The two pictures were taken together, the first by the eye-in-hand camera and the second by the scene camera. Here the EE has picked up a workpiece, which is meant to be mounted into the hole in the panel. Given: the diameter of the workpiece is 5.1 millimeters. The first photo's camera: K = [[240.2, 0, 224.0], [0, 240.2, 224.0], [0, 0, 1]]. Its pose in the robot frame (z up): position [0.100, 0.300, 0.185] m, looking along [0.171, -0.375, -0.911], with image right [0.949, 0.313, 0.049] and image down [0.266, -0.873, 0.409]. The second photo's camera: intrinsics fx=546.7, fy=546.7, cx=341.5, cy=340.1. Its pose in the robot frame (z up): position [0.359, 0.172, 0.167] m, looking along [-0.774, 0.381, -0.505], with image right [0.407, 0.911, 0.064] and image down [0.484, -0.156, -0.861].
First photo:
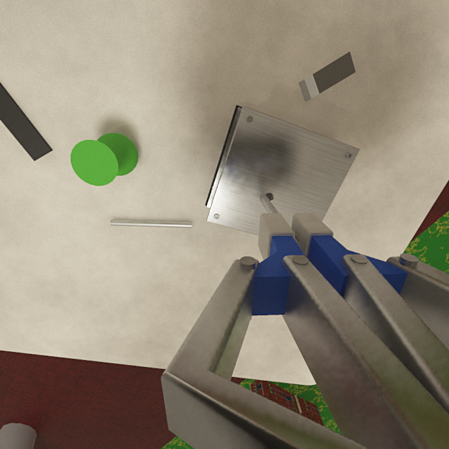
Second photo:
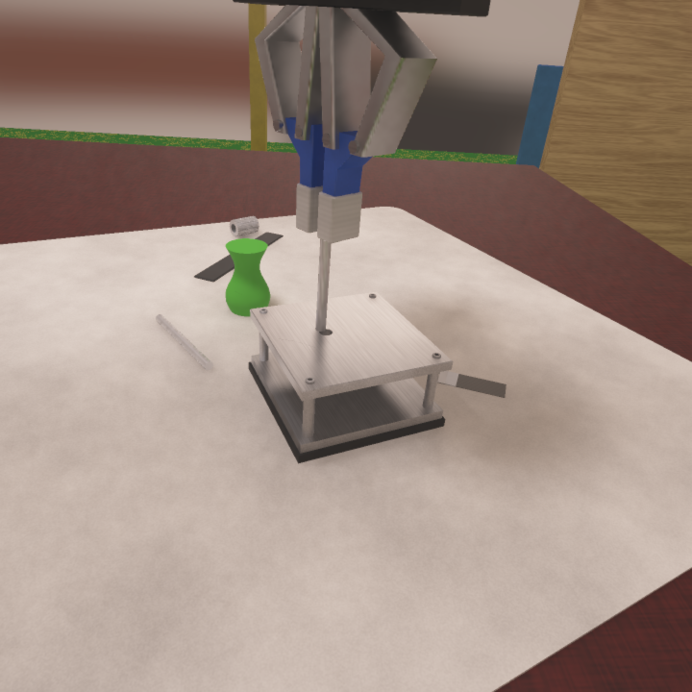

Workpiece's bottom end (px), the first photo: x=263, y=198
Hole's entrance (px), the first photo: x=268, y=197
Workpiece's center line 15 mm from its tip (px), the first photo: x=268, y=206
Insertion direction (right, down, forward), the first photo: [-0.05, -0.41, 0.91]
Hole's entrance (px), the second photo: x=326, y=332
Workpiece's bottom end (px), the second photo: x=320, y=329
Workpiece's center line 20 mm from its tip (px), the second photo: x=322, y=291
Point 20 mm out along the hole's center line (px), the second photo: x=328, y=294
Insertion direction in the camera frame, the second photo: [-0.06, 0.86, 0.50]
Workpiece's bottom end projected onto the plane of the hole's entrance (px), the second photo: x=320, y=329
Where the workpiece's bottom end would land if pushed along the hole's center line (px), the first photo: x=263, y=198
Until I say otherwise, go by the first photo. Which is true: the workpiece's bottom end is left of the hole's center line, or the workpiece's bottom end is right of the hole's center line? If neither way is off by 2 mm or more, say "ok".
Left
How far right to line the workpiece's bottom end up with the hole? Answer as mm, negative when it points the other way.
4
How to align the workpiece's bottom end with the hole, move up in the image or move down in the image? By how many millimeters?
0 mm
